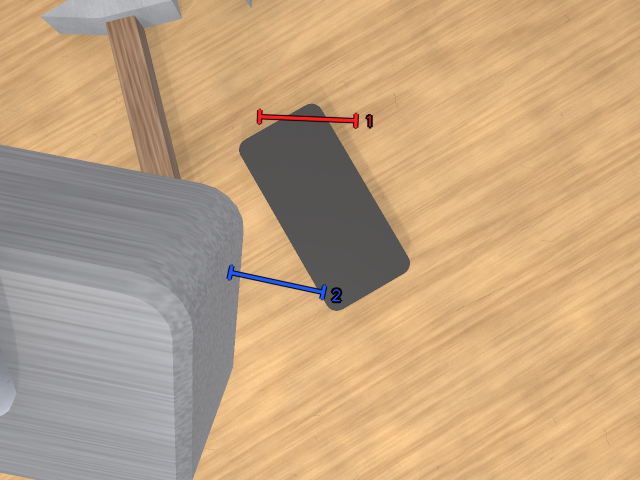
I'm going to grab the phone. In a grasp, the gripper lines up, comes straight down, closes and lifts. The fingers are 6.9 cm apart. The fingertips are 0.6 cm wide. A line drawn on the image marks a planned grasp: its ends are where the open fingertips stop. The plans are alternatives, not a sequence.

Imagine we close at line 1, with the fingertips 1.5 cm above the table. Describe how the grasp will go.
The fingers miss it, and close on air.

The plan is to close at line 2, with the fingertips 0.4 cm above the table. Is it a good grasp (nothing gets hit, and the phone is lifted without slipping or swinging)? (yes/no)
no
